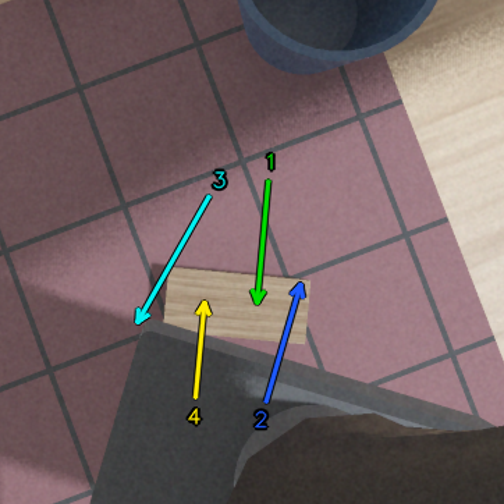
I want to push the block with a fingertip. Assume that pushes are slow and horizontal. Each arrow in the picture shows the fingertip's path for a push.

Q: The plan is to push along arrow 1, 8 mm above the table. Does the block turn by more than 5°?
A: Yes
